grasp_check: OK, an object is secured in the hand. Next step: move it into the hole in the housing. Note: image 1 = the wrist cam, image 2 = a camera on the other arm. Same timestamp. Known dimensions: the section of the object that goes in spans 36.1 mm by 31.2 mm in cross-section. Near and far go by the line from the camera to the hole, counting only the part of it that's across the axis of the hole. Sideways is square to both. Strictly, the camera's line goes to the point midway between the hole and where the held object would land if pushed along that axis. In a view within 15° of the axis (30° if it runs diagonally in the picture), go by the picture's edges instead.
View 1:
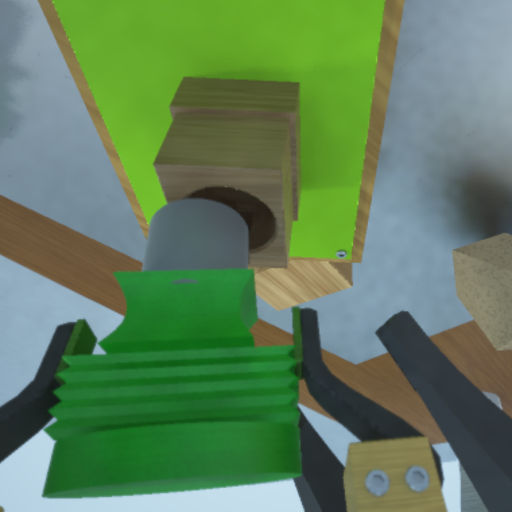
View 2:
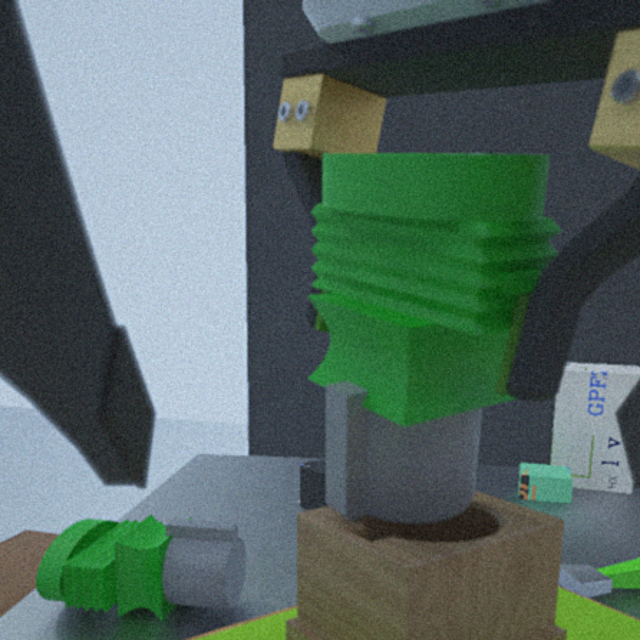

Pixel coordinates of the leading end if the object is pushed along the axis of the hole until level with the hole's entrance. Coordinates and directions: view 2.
(407, 505)

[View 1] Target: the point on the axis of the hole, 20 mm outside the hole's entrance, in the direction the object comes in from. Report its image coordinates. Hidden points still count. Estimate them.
(217, 271)

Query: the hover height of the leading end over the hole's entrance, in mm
3 mm

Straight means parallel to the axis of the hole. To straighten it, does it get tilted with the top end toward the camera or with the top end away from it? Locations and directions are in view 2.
Top away

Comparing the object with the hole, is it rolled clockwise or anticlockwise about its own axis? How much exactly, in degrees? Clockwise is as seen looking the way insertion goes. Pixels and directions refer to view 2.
clockwise, 3.7°

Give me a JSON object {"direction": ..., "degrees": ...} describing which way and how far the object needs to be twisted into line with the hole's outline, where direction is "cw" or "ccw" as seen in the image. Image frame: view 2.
{"direction": "ccw", "degrees": 3.7}

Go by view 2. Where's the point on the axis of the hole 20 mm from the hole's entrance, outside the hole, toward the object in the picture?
(433, 430)

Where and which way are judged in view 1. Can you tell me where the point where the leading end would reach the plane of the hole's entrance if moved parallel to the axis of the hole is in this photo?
(202, 220)

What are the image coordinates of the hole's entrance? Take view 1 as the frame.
(228, 223)

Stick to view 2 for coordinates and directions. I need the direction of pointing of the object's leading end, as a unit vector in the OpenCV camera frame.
[0.00, 0.93, 0.37]

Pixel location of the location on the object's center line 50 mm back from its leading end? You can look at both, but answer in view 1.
(187, 378)

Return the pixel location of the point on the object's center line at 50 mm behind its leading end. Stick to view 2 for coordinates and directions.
(418, 281)

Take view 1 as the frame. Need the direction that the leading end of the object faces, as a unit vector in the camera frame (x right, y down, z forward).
[-0.09, -0.84, 0.54]

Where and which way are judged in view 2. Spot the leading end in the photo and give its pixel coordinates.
(407, 492)

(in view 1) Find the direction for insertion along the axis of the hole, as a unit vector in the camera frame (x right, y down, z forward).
[0.04, -0.78, 0.63]

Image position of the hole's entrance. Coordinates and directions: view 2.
(430, 515)

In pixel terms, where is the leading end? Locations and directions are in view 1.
(200, 227)

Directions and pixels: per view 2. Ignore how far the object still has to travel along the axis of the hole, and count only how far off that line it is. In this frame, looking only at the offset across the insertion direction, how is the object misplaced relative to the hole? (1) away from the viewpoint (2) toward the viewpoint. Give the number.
1

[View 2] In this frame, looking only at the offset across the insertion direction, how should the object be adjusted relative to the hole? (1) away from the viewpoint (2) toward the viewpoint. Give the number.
2
